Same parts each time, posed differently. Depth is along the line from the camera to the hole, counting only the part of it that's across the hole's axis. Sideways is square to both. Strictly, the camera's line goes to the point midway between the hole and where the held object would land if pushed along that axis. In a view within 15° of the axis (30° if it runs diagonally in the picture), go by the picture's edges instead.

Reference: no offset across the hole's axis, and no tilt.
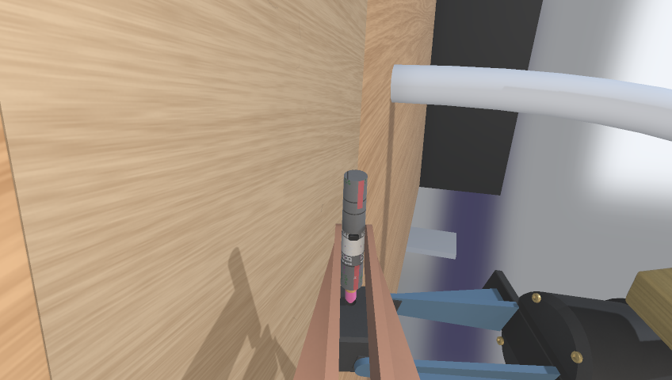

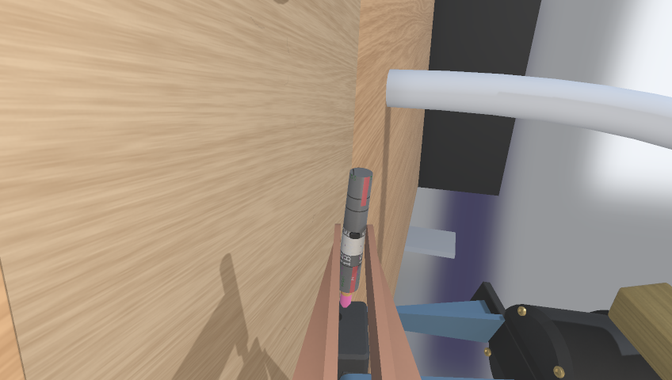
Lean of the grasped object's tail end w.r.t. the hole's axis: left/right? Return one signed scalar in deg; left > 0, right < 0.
-4
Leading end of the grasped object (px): x=344, y=305
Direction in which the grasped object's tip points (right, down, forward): [-0.08, 0.89, 0.46]
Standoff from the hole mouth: 9 mm

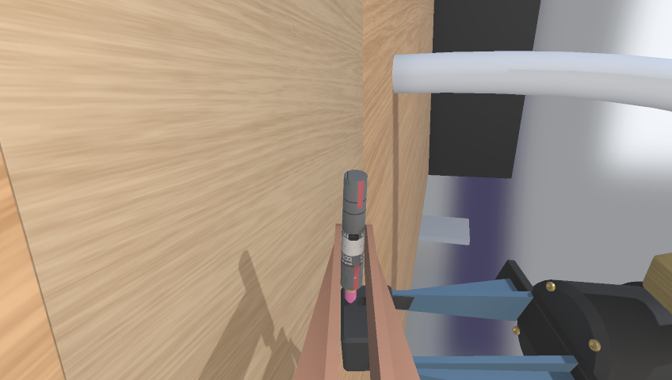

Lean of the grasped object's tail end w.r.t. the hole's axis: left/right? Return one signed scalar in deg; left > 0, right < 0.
-4
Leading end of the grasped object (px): x=350, y=300
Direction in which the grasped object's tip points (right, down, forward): [-0.01, 0.85, 0.53]
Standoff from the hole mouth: 1 mm

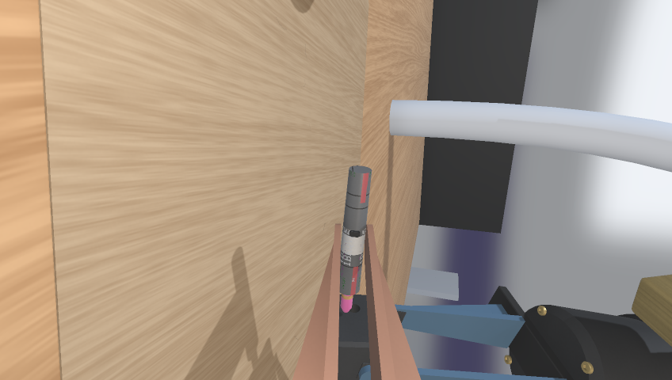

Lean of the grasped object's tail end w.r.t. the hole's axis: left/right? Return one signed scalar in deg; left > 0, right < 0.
-3
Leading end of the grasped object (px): x=345, y=310
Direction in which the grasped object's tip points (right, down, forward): [-0.07, 0.92, 0.38]
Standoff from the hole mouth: 2 mm

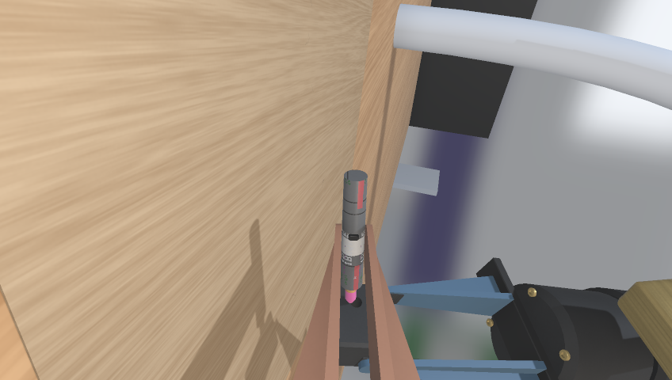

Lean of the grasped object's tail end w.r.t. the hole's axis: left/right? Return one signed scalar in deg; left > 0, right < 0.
6
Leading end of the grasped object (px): x=350, y=300
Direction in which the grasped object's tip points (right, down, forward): [-0.01, 0.85, 0.53]
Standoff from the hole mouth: 1 mm

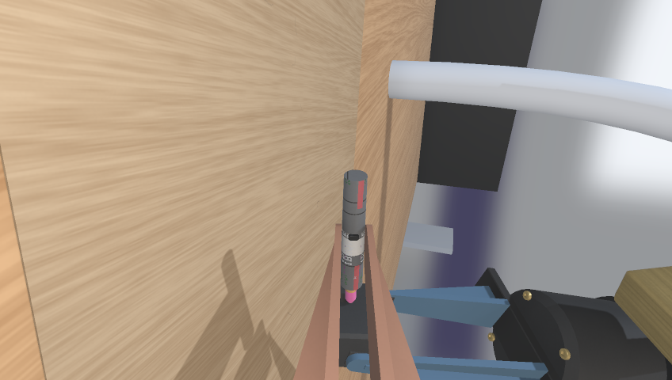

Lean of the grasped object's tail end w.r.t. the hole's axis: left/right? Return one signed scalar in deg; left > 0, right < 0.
1
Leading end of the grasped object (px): x=350, y=300
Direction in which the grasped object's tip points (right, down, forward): [-0.01, 0.85, 0.53]
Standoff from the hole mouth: 1 mm

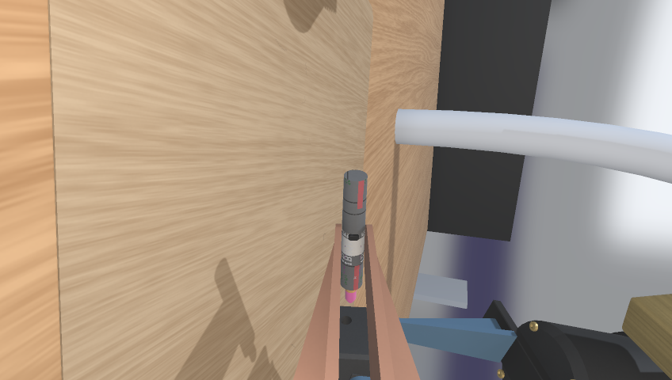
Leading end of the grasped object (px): x=350, y=300
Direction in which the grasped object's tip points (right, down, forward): [-0.01, 0.85, 0.53]
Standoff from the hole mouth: 11 mm

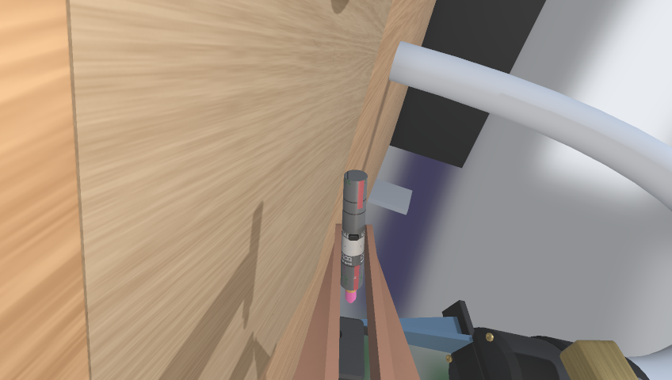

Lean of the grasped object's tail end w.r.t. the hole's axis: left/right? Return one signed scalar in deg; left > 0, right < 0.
15
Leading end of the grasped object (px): x=350, y=300
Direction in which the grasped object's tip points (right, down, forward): [-0.01, 0.85, 0.53]
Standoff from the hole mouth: 29 mm
